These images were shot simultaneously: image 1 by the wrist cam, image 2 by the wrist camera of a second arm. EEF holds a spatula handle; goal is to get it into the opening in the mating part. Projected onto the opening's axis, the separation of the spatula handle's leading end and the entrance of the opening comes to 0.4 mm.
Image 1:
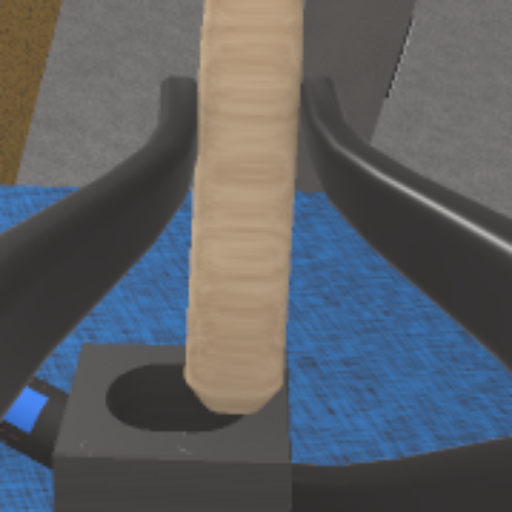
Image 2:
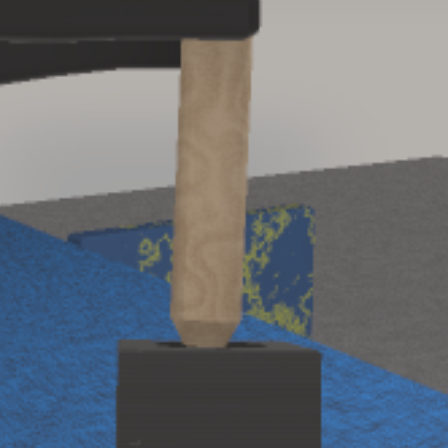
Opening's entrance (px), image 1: [178, 396]
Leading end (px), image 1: [232, 402]
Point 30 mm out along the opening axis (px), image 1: [179, 214]
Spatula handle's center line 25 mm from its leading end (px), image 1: [241, 247]
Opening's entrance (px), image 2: [210, 344]
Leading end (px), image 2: [203, 344]
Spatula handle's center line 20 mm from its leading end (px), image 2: [209, 211]
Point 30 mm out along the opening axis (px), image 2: [211, 155]
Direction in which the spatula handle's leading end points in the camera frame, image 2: [-0.04, 1.00, 0.03]
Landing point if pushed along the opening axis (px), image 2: [203, 347]
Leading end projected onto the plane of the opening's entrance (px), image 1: [232, 404]
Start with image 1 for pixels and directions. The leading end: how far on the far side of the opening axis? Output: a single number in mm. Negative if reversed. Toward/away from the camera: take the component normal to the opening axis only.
-2.0
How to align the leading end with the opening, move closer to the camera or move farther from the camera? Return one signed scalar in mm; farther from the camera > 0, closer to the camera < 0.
2.0
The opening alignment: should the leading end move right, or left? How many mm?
8.4 mm left
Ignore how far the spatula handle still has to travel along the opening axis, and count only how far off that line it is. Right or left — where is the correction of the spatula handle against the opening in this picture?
Left
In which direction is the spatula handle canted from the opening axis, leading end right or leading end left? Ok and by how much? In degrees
2.4° left
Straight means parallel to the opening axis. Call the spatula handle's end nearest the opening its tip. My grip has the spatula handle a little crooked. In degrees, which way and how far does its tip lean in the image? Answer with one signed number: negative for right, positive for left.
2.4°
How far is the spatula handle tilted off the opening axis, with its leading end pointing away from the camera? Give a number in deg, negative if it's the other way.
-1.7
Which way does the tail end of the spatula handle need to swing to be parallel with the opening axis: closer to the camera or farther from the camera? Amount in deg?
1.7° closer
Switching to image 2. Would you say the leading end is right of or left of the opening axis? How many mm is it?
1.0 mm left
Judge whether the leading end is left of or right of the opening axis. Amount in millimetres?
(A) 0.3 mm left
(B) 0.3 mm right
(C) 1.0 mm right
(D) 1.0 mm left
D
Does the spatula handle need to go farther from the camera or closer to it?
Farther from the camera, by 8.6 mm.
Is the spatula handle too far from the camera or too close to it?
Too close to the camera, by 8.6 mm.
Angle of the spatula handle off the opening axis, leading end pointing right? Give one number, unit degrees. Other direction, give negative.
-2.0
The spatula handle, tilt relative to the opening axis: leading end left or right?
Left
